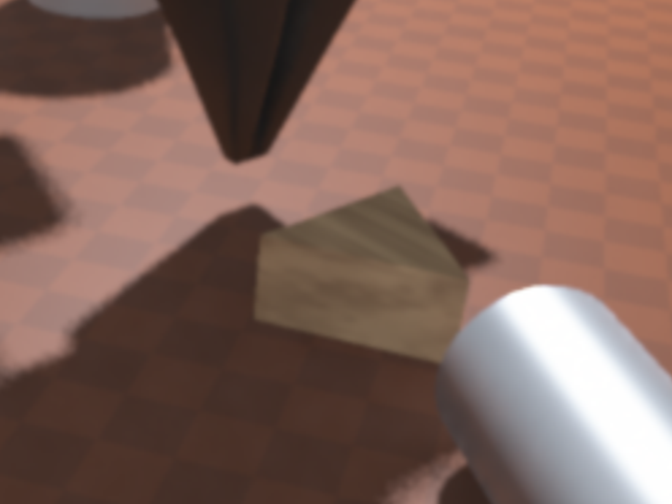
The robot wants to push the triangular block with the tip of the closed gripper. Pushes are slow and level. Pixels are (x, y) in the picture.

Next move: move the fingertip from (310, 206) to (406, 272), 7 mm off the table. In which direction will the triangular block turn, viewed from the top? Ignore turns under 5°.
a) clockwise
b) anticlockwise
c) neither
a
